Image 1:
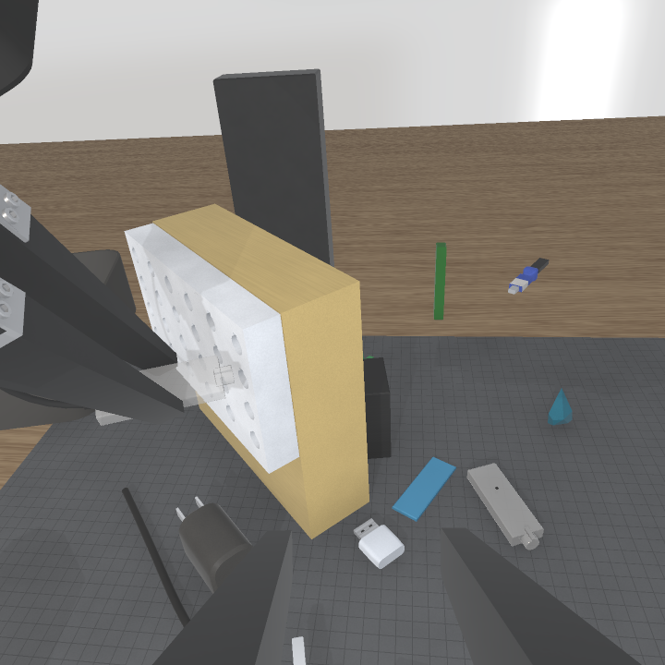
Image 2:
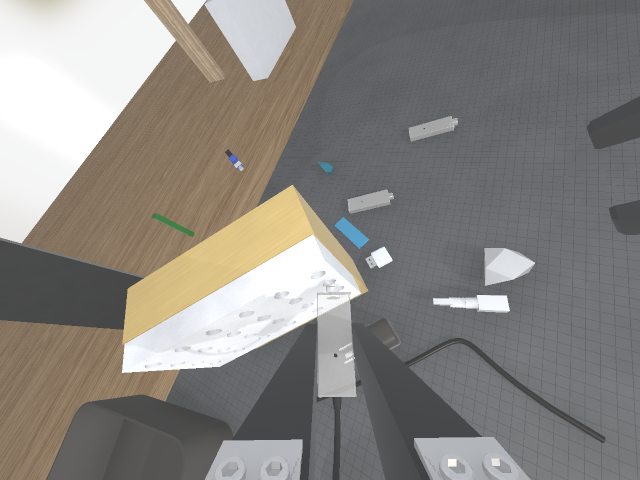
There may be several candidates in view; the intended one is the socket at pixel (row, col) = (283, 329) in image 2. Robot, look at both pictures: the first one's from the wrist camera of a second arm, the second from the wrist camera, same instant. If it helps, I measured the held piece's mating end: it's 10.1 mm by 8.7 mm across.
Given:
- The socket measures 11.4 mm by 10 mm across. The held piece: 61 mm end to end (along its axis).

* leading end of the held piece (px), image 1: (232, 373)
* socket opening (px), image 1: (243, 379)
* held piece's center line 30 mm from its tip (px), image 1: (168, 387)
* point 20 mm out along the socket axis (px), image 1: (205, 396)
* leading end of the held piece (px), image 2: (332, 285)
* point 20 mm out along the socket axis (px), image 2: (340, 309)
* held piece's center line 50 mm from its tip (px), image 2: (335, 372)
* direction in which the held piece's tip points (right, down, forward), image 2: [-0.01, -0.90, 0.43]
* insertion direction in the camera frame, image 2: [-0.35, -0.77, 0.53]
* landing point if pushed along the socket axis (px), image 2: (329, 277)
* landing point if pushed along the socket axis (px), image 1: (244, 368)
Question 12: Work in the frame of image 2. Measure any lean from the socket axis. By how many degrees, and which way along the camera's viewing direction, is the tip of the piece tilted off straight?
5° toward the camera
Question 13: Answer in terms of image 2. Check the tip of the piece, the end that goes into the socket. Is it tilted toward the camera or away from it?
Toward the camera
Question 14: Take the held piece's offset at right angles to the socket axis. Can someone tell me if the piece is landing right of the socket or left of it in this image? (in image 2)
It's landing right of it.
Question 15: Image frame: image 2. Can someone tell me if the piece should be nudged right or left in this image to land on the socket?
It should be nudged left.
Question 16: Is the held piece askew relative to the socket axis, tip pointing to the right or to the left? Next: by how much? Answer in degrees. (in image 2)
right, 21 degrees
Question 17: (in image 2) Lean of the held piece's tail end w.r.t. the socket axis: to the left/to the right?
left
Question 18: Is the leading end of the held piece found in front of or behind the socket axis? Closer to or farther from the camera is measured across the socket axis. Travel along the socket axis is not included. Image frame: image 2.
in front
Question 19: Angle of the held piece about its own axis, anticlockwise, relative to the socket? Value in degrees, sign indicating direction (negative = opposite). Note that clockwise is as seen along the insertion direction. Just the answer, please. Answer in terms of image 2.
-22
